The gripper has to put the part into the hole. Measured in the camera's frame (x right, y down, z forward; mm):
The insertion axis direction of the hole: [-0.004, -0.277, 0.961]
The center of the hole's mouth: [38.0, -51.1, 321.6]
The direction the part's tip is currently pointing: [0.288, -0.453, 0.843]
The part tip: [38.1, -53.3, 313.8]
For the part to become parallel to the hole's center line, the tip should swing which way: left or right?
Left

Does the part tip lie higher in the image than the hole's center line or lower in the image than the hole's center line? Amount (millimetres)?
4 mm higher

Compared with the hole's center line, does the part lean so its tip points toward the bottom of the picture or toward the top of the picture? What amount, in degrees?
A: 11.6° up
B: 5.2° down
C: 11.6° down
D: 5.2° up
A
